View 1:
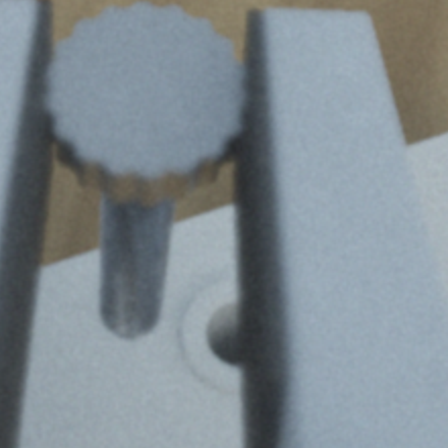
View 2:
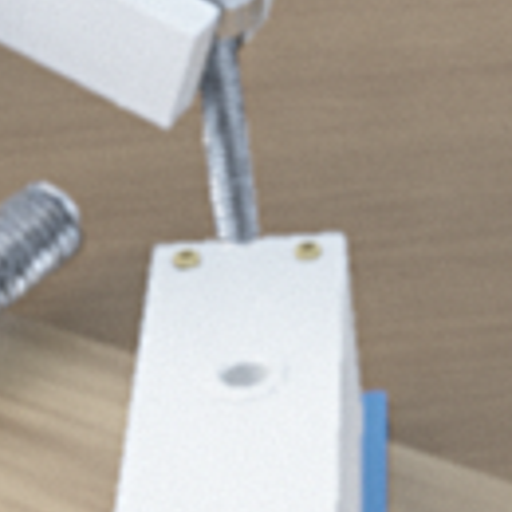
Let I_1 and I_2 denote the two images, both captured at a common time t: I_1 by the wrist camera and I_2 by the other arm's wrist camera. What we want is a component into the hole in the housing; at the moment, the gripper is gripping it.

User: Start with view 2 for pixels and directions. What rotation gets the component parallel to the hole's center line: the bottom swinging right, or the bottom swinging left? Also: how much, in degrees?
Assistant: right, 1 degree
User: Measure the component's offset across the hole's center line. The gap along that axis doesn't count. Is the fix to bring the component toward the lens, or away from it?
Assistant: Toward the lens, 12 mm.
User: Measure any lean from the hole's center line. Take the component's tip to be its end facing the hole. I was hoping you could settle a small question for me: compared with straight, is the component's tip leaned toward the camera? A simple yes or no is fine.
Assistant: No
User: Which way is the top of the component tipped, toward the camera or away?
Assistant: toward
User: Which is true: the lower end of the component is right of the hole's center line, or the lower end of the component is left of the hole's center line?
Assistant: right
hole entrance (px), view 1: (240, 331)
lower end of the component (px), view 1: (130, 311)
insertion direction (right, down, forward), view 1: [-0.05, 0.53, 0.84]
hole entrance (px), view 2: (244, 371)
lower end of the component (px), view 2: (238, 238)
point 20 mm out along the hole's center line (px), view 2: (227, 255)
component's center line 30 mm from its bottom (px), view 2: (216, 52)
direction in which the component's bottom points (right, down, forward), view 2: [0.05, 0.72, 0.70]
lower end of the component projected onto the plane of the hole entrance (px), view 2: (251, 325)
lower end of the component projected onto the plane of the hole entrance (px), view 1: (128, 366)
